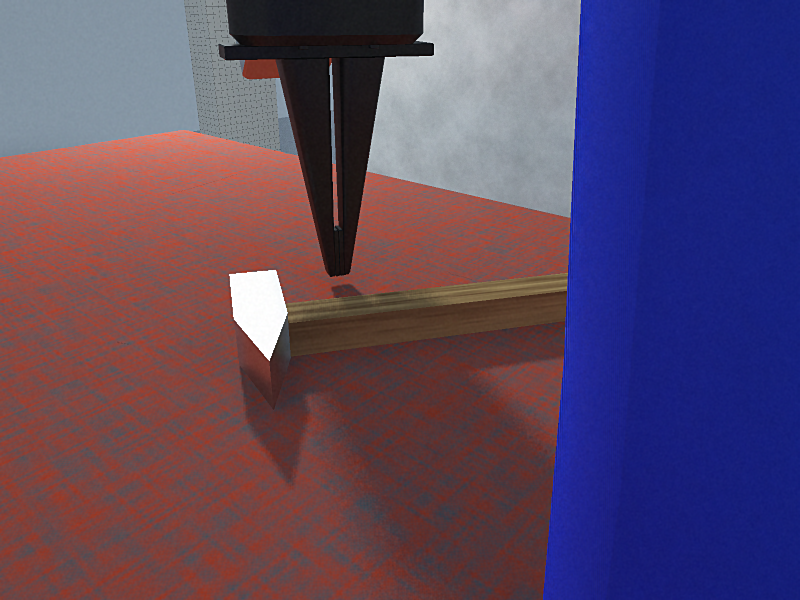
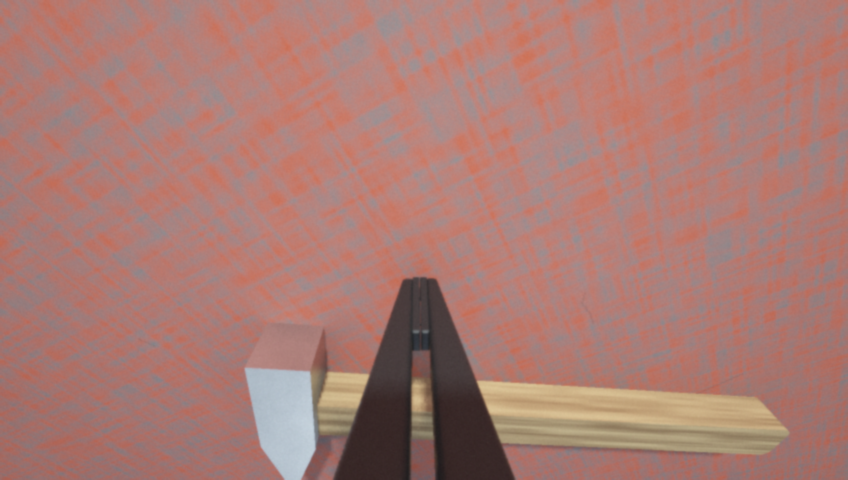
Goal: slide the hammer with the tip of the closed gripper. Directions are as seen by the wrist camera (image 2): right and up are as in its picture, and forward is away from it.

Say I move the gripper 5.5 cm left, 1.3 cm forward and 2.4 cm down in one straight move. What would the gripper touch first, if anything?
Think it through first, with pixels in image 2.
Path of the gripper's tip: (419, 285) to (283, 341)
Height above the table: 0.5 cm to 0.5 cm
After 4.2 cm, a finger hits the hammer at (294, 371).
Answer: The hammer

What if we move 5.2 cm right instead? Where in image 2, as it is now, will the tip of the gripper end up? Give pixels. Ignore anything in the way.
(561, 285)
